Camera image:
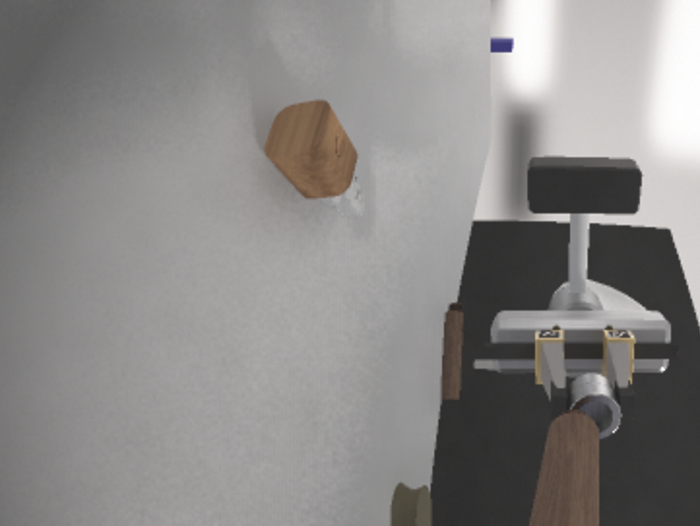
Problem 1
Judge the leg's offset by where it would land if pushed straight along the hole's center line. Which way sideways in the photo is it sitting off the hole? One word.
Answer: left

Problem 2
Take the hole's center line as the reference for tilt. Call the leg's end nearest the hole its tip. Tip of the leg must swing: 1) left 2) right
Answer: 1

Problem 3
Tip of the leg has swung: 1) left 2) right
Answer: 2

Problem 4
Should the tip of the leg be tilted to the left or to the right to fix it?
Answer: The tip should be tilted to the left.
